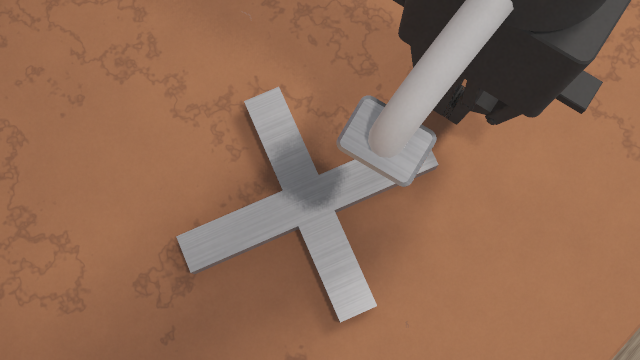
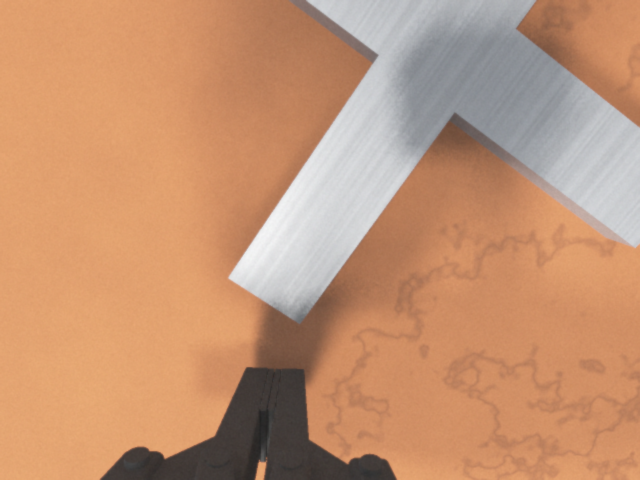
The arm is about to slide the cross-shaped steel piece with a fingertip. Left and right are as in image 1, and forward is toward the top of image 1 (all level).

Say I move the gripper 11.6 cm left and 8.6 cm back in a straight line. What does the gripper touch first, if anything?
The cross-shaped steel piece
